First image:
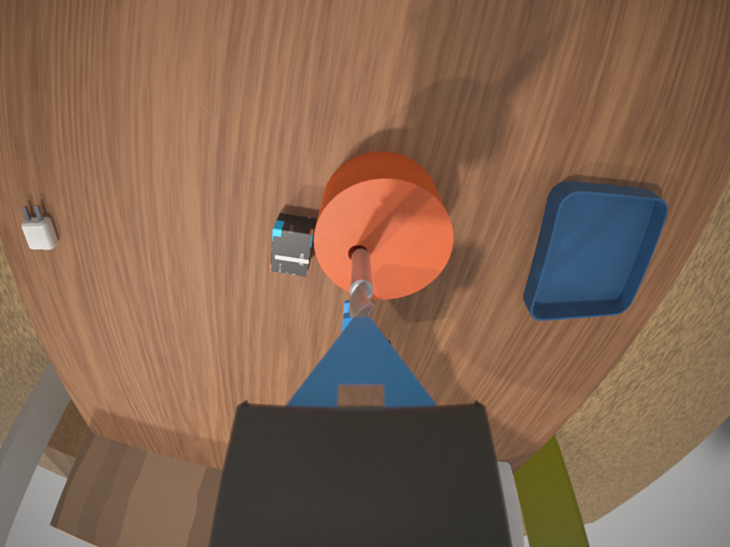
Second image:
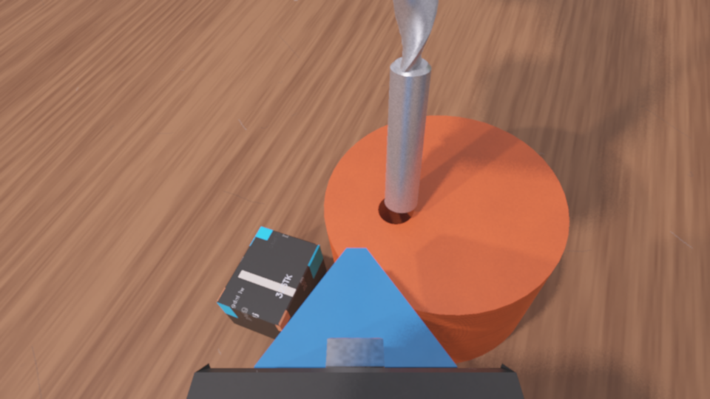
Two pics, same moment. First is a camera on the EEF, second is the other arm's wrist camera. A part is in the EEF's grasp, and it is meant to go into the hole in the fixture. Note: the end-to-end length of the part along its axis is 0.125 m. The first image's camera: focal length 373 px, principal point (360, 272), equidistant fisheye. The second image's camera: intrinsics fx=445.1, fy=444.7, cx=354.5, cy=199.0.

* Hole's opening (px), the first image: (358, 253)
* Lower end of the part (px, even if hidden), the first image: (360, 257)
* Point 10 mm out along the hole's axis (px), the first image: (358, 261)
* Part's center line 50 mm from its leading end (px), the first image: (361, 287)
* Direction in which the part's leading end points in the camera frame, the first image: [-0.01, -0.36, 0.93]
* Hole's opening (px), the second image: (395, 209)
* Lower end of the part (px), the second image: (400, 204)
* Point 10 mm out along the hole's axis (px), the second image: (396, 194)
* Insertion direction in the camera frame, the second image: [0.07, 0.58, 0.81]
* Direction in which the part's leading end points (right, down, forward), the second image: [0.01, 0.75, 0.66]
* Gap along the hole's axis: 4 mm
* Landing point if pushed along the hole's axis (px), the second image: (400, 210)
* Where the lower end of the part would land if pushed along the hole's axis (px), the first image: (360, 253)
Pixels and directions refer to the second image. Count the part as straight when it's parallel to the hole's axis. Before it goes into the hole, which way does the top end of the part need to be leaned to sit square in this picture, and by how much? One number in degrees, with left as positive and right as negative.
2°
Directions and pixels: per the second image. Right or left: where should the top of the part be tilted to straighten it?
left
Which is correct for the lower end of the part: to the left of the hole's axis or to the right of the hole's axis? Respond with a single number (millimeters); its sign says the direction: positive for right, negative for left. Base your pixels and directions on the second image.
2
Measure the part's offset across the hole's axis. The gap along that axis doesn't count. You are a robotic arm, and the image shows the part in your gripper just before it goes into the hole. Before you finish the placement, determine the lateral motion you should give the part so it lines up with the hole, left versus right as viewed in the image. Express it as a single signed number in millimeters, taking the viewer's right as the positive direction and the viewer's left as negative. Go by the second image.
-2 mm
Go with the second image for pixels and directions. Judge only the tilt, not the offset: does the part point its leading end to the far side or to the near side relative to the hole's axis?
Near side
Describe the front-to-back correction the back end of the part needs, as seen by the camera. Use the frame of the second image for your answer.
Leaning toward the camera
